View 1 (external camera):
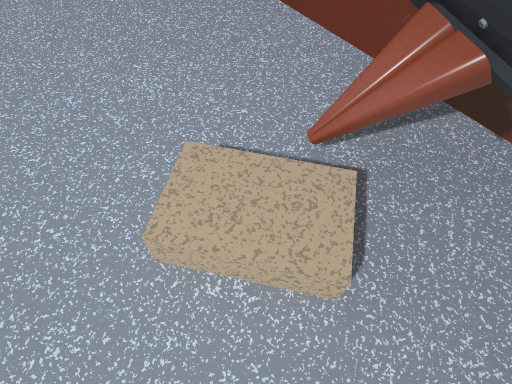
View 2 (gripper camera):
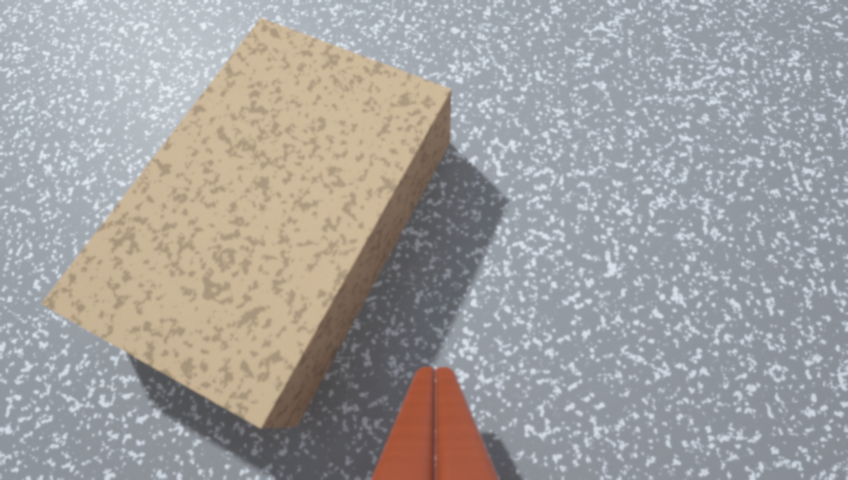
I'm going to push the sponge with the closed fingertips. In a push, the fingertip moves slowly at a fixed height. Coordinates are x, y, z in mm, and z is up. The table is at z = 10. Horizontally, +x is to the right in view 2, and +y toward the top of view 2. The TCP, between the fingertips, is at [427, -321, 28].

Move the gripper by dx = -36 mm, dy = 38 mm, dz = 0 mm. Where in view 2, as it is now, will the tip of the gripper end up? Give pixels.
[312, 241]

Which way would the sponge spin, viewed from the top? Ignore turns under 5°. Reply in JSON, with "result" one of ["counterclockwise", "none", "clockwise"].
{"result": "none"}

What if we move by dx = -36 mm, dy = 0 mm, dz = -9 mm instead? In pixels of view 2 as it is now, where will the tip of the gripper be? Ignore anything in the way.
[308, 377]

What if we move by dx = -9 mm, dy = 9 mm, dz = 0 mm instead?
[403, 337]

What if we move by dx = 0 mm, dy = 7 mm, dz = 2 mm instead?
[435, 346]
